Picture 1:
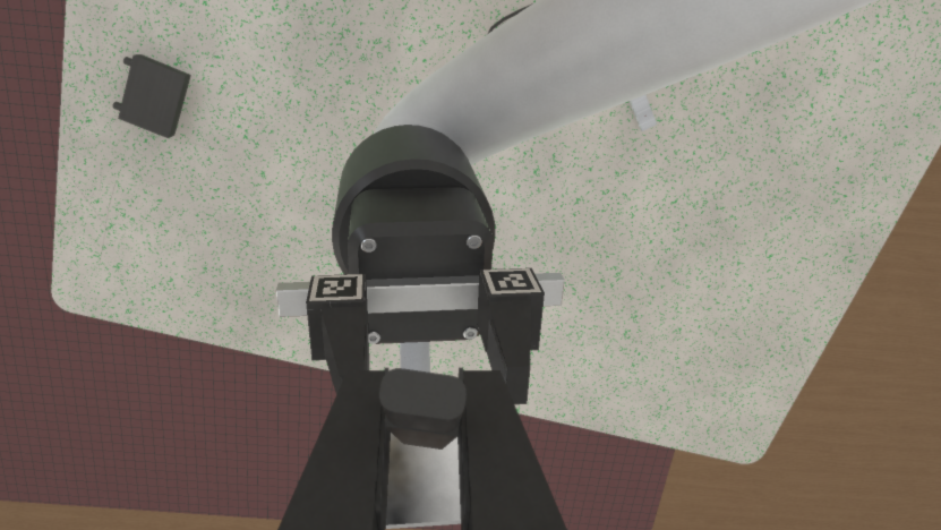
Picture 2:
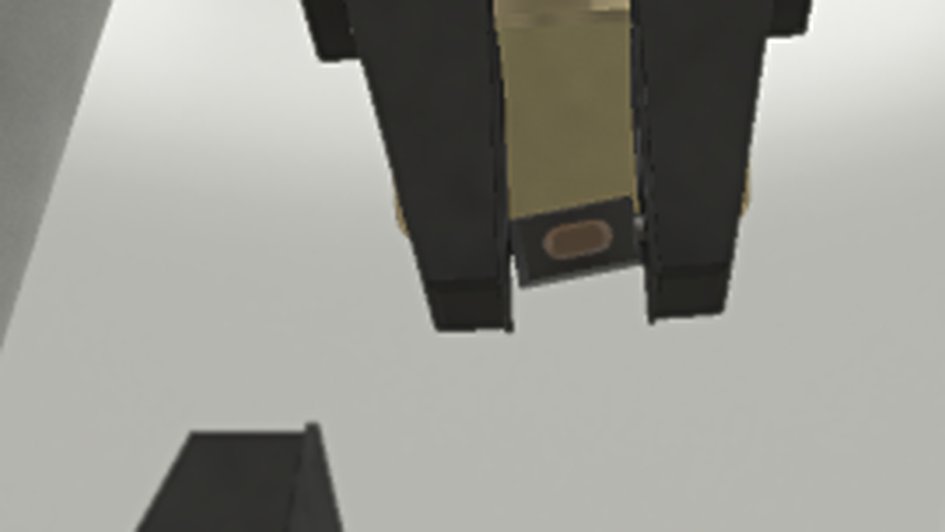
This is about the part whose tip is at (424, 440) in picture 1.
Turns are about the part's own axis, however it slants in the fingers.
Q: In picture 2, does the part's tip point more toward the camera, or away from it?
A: toward
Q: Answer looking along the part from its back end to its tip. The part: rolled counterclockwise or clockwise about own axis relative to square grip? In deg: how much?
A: clockwise, 8°
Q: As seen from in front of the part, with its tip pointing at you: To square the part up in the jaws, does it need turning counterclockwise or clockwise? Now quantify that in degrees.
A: clockwise, 8°
